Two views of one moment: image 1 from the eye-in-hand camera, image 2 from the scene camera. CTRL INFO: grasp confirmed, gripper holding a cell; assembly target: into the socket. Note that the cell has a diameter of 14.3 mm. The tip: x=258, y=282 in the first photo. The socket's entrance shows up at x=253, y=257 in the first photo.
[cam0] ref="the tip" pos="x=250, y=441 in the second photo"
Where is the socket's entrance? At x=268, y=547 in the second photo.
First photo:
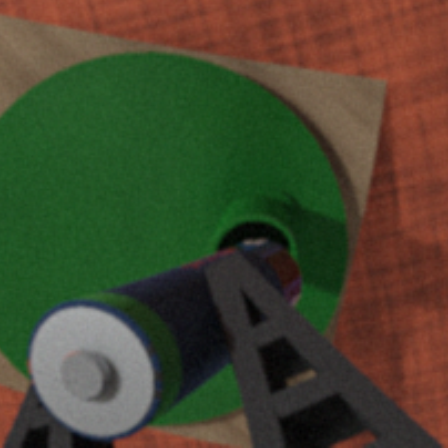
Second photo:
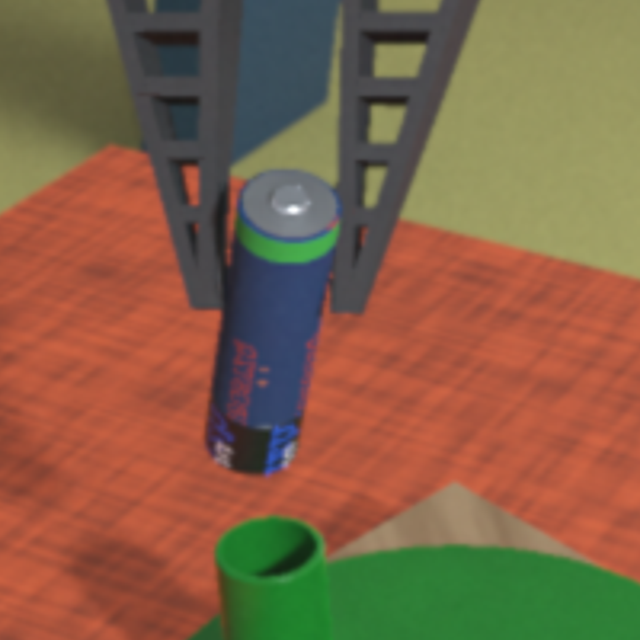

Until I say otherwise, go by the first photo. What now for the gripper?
Swing the cell's tail end 17° right and 4° down in the image, pivoting on its tip. Shift the cell 1.0 mm left and 0.5 mm down in the image. Then guide it straight in.
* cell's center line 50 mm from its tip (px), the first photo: x=88, y=373
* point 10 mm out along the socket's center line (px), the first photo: x=253, y=269
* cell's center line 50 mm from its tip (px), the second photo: x=289, y=203
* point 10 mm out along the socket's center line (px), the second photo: x=263, y=495
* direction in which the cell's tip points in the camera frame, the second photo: [-0.01, 0.62, 0.79]
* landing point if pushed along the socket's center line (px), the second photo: x=261, y=547
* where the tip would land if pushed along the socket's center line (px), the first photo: x=259, y=254
